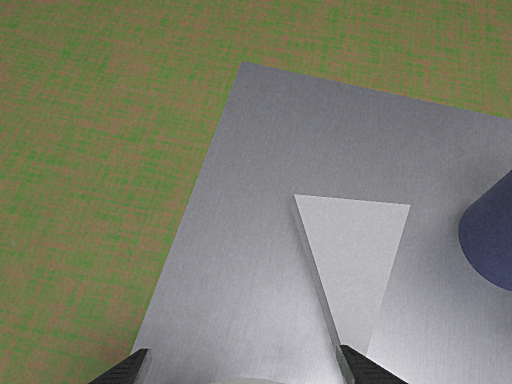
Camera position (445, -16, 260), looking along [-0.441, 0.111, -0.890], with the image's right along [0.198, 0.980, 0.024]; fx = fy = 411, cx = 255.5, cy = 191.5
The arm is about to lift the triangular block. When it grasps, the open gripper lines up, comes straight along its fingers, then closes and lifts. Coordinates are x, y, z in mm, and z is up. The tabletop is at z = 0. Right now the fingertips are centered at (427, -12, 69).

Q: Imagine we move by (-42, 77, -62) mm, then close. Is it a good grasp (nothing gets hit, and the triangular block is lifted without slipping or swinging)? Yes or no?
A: Yes

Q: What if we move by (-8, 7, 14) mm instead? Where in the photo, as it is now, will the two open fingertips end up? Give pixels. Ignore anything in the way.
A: (160, 326) and (353, 322)

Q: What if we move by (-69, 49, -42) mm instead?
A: (237, 226) and (367, 225)
